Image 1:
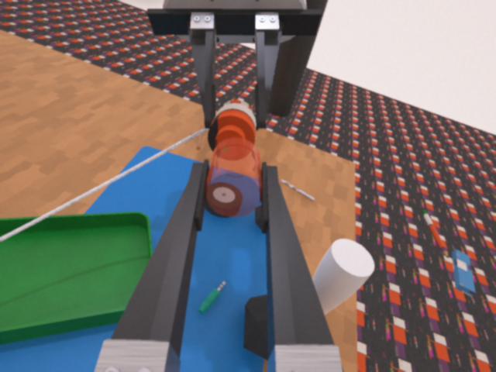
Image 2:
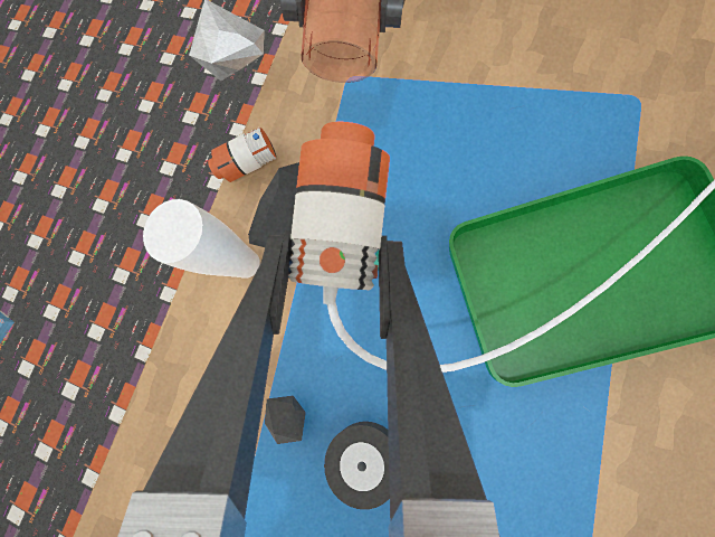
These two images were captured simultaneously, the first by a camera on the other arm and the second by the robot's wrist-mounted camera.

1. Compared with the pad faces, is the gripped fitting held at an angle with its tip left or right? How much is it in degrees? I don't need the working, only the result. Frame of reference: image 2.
Right, 4 degrees

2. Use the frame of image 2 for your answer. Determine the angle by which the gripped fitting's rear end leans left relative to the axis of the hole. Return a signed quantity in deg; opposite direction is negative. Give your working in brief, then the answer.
Tip at (348, 131)
50 mm back along its center line: (331, 285)
If it were straight, that would be at (337, 285)
The difference has a component of 5.9 px left
At about 3.16 px/mm, that's 5.9 / 3.16 = 1.9 mm
Its rear end leans asin(1.9 / 50) = 2° that way, so its tip points right
Answer: 2

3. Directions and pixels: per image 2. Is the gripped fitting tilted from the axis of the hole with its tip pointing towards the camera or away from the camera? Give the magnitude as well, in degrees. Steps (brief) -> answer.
If it were straight, the gripped fitting would be seen about 67° from end-on
It's seen about 72° from end-on
Its rear end leans 72 - 67 = 5° away from the camera, so its tip points towards the camera
Answer: Towards, 5 degrees
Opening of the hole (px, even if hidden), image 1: (236, 159)
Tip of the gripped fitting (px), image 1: (229, 143)
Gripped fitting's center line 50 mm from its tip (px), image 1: (236, 118)
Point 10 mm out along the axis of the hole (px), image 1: (237, 150)
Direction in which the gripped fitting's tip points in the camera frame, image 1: [-0.04, 0.49, -0.87]
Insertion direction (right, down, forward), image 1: [0.00, 0.55, -0.83]
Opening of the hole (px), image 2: (339, 63)
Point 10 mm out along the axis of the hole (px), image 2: (336, 92)
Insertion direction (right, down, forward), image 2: [0.07, -0.99, 0.09]
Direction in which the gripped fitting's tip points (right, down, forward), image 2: [0.11, -0.99, 0.02]
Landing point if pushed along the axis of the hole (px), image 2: (353, 67)
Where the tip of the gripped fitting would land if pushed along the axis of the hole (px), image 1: (227, 161)

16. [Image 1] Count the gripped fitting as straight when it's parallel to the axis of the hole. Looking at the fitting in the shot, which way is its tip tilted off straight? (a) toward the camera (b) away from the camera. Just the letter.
a

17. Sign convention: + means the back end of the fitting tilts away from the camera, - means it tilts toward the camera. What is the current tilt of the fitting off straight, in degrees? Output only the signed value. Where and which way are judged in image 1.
+4
